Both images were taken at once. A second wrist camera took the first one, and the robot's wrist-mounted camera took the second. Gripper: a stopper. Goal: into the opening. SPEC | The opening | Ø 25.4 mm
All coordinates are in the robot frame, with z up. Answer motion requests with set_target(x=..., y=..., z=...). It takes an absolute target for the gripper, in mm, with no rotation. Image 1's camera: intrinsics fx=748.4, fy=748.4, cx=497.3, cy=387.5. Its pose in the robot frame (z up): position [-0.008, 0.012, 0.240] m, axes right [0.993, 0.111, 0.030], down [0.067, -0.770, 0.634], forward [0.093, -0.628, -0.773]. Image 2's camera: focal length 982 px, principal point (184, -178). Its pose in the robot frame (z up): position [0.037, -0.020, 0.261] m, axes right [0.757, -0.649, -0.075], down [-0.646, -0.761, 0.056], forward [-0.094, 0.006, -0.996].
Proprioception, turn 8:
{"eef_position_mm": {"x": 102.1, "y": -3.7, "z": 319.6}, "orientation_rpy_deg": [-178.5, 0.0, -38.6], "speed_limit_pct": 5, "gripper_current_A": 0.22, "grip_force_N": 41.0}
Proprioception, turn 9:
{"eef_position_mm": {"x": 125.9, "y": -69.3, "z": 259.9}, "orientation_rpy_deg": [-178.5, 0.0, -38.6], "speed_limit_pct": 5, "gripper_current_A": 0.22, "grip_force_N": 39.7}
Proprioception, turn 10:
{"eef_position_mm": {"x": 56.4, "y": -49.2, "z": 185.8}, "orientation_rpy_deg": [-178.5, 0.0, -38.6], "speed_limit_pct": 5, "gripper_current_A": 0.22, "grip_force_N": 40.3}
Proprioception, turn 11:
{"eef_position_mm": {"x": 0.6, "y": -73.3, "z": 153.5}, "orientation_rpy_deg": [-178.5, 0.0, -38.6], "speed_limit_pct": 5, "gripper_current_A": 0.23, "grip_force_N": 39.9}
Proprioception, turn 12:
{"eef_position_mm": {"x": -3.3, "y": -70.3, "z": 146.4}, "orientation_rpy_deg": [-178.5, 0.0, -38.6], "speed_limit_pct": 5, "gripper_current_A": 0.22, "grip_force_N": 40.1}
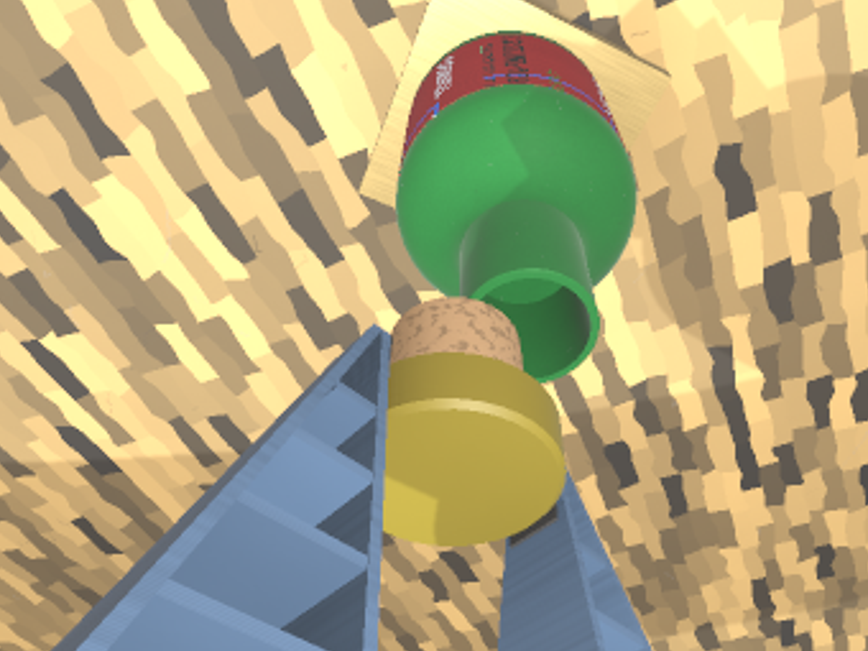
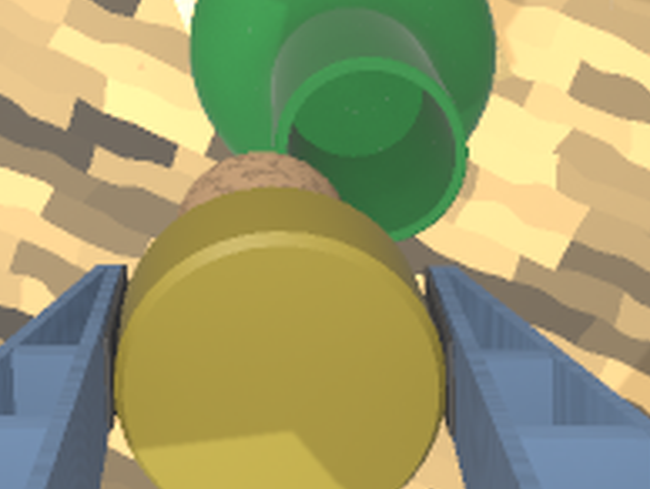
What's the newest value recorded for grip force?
40.1 N

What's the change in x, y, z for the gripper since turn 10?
{"x": -59.7, "y": -21.1, "z": -39.4}
